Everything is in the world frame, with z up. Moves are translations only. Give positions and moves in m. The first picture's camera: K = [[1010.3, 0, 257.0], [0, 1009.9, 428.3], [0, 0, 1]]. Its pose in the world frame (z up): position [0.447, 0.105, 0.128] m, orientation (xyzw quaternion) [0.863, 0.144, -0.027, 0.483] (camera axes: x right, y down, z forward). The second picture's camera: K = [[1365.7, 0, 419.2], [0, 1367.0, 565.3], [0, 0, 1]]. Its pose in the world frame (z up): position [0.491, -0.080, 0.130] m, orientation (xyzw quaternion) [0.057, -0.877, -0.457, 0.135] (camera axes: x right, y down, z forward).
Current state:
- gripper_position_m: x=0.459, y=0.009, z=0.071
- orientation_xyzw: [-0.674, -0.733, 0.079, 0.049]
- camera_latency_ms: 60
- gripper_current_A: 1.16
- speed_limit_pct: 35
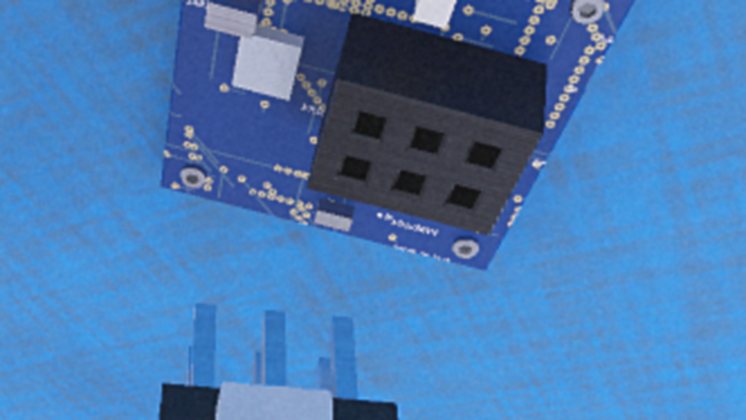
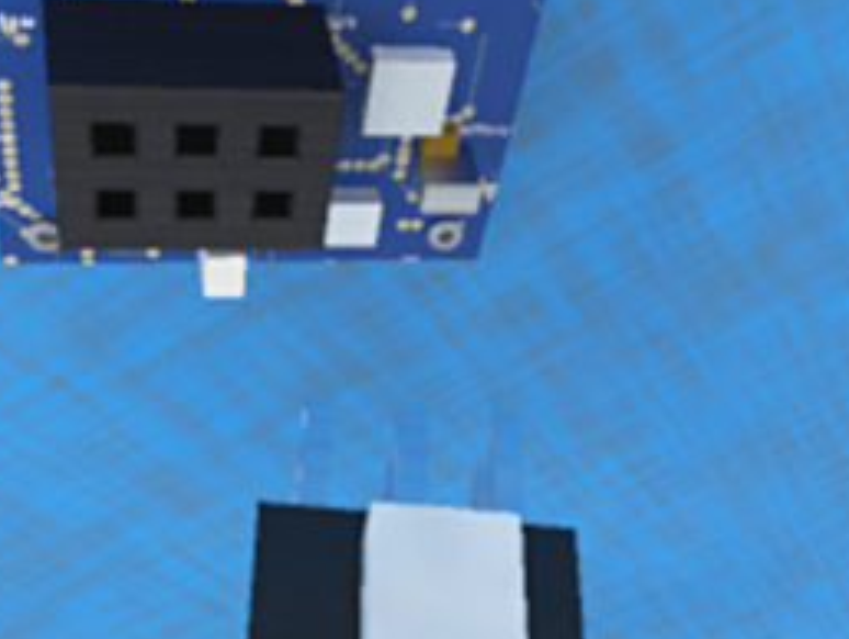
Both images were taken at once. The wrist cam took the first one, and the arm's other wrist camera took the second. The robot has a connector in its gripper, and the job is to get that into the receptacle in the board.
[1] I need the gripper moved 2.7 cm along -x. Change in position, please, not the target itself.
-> x=-0.027, y=0.000, z=0.000
